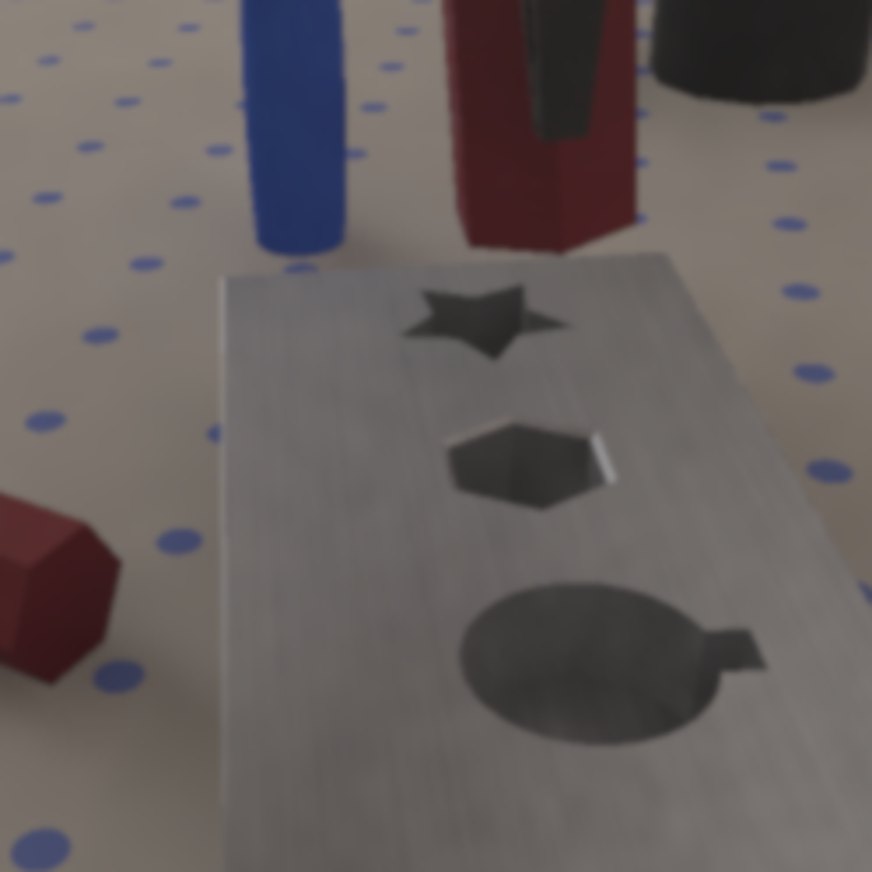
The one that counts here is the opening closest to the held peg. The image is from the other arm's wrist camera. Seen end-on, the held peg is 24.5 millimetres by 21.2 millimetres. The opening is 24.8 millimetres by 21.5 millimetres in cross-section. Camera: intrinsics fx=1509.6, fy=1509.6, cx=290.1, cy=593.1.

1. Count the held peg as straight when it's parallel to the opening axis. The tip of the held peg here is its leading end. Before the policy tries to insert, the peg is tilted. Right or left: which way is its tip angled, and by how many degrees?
Right, 5 degrees
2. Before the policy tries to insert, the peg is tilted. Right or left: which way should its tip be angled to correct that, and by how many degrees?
Left, 5 degrees
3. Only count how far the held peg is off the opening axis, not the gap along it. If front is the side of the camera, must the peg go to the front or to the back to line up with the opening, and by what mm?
To the back, 2 mm.
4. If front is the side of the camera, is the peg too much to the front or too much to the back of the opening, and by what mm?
Too much to the front, 2 mm.
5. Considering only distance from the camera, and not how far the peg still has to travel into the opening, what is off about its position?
It is too close to the camera
